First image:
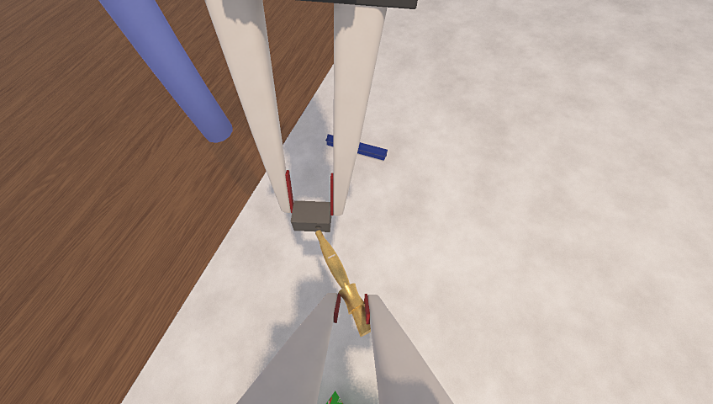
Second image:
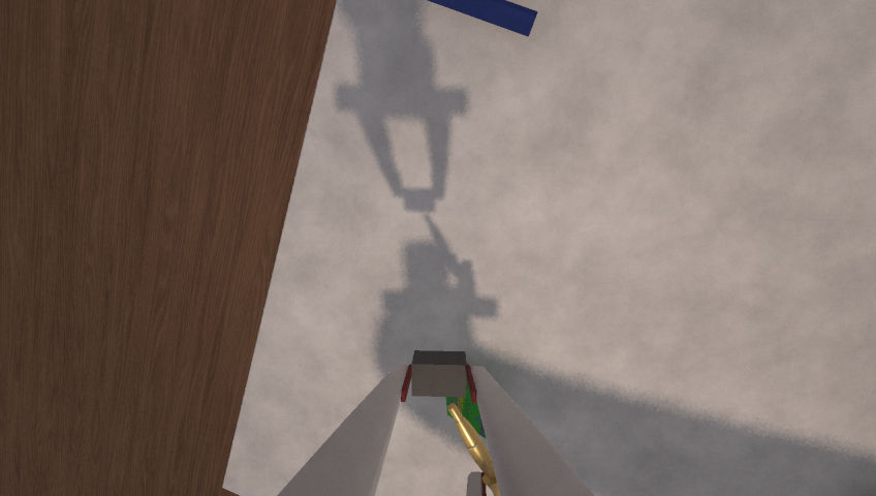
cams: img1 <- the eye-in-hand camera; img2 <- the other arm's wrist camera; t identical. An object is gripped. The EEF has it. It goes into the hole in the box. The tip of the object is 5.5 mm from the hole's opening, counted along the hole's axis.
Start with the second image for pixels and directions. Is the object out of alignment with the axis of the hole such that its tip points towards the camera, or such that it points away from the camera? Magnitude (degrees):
Away, 1°

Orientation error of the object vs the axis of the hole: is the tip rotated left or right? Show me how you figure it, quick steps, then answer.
Tip at [451, 406]
30 mm back along its center line: [482, 457]
If it were straight, that would be at [450, 463]
The difference has a component of 31.7 px right
At about 2.12 px/mm, that's 31.7 / 2.12 = 15.0 mm
Its back end leans asin(15.0 / 30) = 30° that way, so its tip points left
Final answer: Left

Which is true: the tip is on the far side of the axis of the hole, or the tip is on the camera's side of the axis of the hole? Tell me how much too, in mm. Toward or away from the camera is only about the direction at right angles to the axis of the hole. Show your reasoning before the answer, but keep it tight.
The second image: tip at [451, 406], hole at [449, 389]
The first image: tip at [318, 232], hole at [318, 227]
Let g be the gap along the axis, d the offset away from the second image's camera, and s the offset to the right in the second image
s ≈ 0.8 mm
In the second image it looks 7.0 mm out along the axis: 0.85 g - 0.53 d = 7.0
In the first image it looks 2.9 mm out along the axis: 0.9 g + 0.44 d - 0.06 s = 2.9
Solving: g = 5.5 mm, d = -4.5 mm
Final answer: Camera's side, 4.5 mm
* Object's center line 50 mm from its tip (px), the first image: [355, 304]
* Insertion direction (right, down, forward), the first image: [0.03, -0.85, 0.53]
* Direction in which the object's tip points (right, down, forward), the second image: [-0.50, -0.86, -0.12]
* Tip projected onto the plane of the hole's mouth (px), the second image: [451, 395]
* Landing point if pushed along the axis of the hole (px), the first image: [318, 224]

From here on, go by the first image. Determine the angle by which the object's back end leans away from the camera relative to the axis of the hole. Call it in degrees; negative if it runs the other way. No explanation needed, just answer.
-6
